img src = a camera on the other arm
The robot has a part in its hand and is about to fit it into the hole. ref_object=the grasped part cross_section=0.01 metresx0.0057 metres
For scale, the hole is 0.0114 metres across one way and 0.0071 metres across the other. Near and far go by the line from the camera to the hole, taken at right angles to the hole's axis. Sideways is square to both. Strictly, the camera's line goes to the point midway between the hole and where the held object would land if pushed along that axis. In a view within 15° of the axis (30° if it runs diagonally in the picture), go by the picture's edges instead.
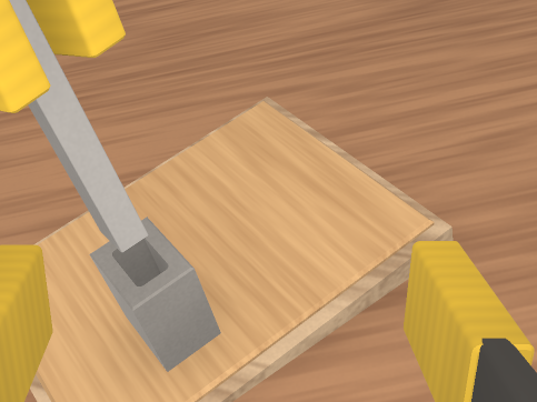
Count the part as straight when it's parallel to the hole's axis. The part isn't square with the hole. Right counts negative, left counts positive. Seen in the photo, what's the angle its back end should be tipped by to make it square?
-2°
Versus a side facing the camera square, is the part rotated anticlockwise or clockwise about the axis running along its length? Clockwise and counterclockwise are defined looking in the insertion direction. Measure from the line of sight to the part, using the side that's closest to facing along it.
anticlockwise
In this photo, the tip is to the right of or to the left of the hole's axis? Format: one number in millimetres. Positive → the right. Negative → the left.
0
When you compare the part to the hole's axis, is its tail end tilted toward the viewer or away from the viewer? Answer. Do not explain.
away
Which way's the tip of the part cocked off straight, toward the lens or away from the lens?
Toward
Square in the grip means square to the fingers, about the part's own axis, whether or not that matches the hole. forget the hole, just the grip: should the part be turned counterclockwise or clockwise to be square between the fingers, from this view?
counterclockwise
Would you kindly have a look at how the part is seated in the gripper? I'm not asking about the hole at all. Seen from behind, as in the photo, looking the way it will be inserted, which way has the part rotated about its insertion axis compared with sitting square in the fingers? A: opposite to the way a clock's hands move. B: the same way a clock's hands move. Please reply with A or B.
B
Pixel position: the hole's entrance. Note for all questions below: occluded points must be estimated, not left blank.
[139, 260]
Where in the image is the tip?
[124, 233]
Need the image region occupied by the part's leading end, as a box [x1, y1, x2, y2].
[100, 215, 149, 253]
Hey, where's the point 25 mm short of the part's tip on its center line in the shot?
[59, 116]
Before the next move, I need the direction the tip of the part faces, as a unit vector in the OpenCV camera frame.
[0.33, 0.76, 0.56]
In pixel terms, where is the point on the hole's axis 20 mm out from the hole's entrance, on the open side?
[103, 188]
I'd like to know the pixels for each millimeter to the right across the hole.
5.3
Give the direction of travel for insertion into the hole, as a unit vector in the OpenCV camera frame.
[0.21, 0.64, 0.74]
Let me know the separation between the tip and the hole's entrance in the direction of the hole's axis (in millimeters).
8 mm
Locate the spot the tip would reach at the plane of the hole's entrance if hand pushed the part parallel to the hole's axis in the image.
[138, 260]
